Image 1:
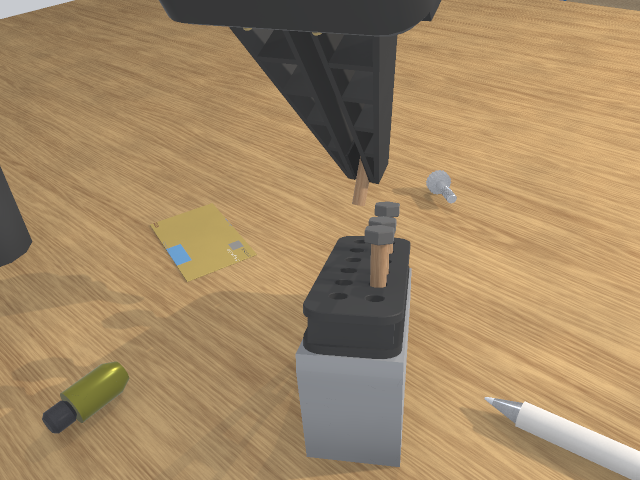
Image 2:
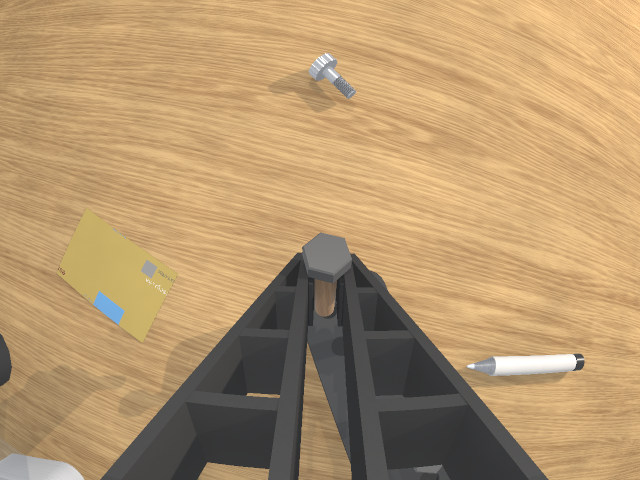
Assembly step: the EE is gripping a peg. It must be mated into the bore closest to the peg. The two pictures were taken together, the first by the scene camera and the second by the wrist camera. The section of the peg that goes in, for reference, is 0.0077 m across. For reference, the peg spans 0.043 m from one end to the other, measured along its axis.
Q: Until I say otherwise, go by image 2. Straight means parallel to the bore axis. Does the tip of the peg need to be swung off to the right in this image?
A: Yes.
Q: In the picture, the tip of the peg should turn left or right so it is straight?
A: right
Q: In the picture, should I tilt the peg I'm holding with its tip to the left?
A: No
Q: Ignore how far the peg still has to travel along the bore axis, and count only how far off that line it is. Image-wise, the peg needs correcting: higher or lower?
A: Higher
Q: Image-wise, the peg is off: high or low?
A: Low
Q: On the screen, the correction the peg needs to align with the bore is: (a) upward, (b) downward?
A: (a) upward
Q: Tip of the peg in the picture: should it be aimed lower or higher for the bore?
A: higher
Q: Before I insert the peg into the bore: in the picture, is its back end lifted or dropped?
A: Lifted
